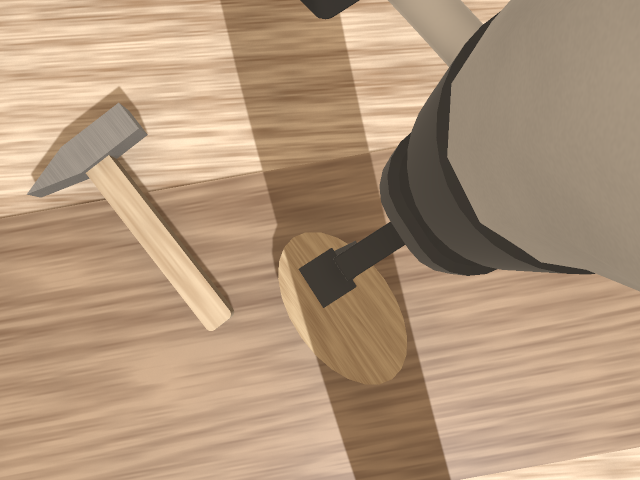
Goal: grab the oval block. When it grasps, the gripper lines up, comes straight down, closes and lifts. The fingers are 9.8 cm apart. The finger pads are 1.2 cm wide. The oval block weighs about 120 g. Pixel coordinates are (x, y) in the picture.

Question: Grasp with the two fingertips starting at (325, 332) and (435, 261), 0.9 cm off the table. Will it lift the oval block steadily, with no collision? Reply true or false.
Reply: false
